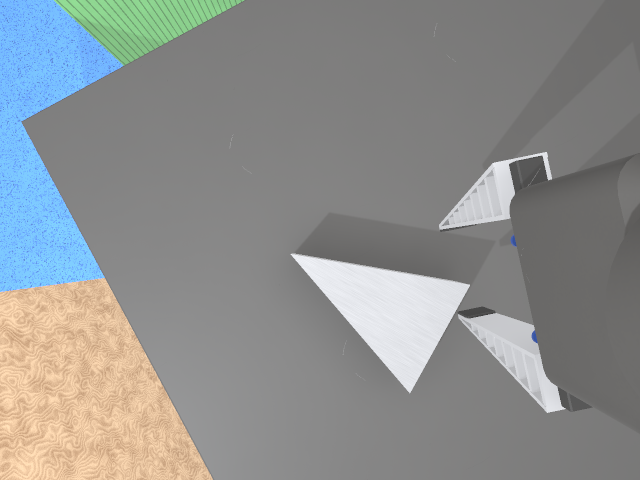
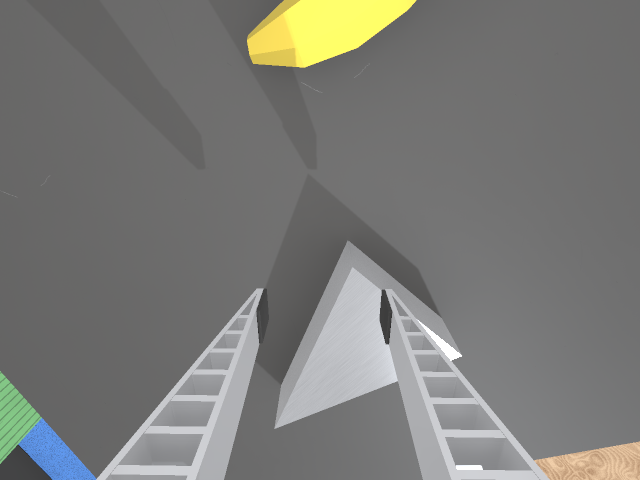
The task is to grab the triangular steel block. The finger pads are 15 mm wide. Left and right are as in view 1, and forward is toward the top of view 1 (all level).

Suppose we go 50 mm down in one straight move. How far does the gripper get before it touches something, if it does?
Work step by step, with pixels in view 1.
Path of the gripper's tip: (461, 269) to (435, 265)
Height above the table: 48 mm to -2 mm
After 16 mm, a finger hits the triangular steel block at (458, 305).
Answer: About 16 mm
